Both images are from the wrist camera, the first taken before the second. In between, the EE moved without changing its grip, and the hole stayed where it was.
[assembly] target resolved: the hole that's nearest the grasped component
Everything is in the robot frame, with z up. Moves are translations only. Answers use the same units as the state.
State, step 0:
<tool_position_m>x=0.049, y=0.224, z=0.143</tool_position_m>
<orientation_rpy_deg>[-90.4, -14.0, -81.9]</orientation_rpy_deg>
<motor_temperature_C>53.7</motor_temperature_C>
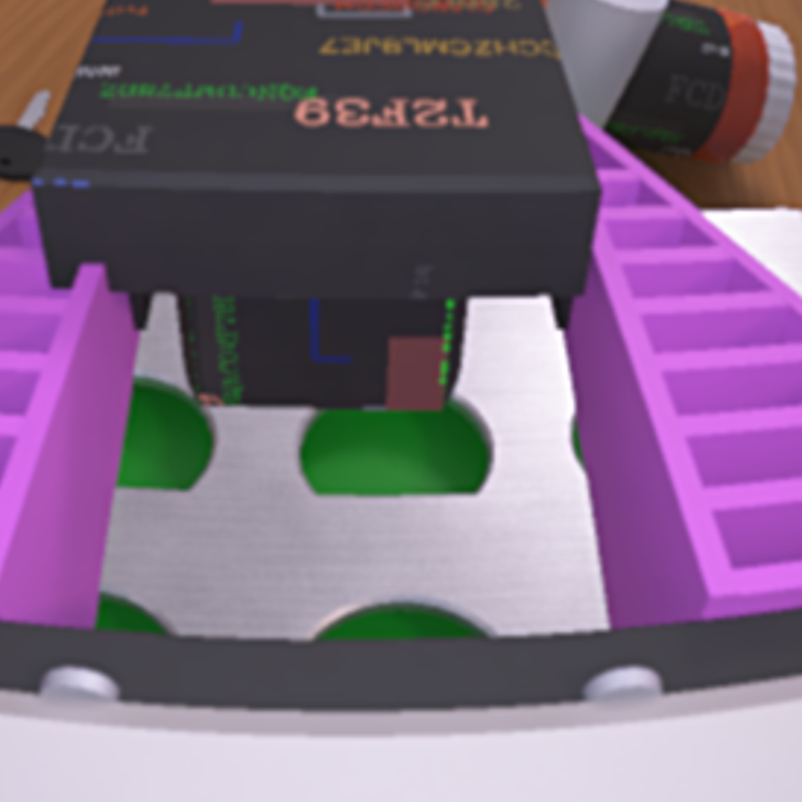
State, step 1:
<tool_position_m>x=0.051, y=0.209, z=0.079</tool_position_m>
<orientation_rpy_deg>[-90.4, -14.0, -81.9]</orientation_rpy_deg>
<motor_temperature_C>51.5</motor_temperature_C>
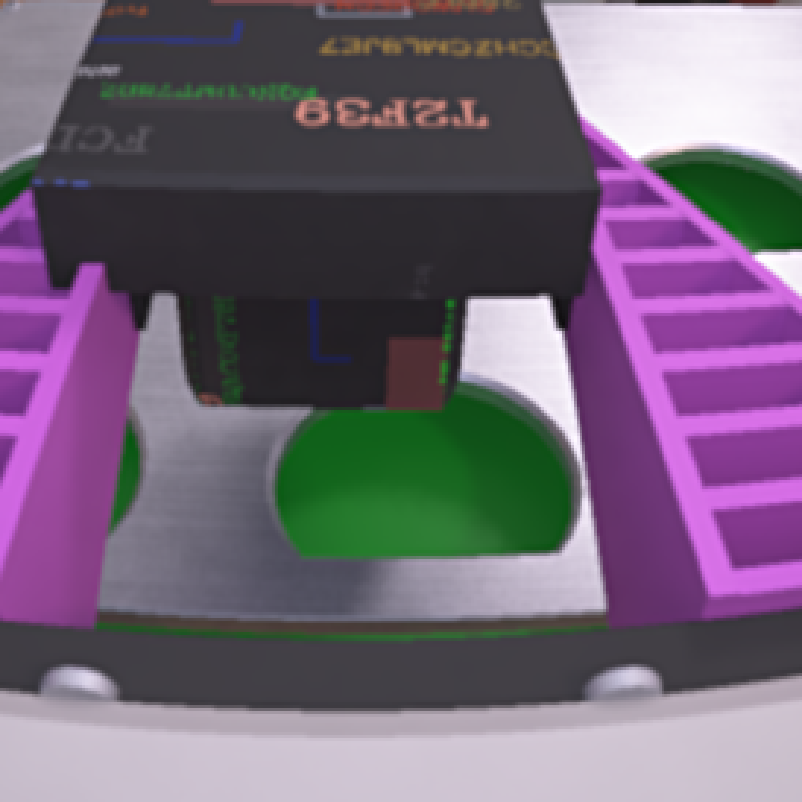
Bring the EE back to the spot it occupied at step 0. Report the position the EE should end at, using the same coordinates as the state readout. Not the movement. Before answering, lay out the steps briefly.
Now at x=0.051, y=0.209, z=0.079
Move by x=-0.002, y=0.015, z=0.064
x: 0.051 - 0.002 = 0.049
y: 0.209 + 0.015 = 0.224
z: 0.079 + 0.064 = 0.143
Final answer: x=0.049, y=0.224, z=0.143
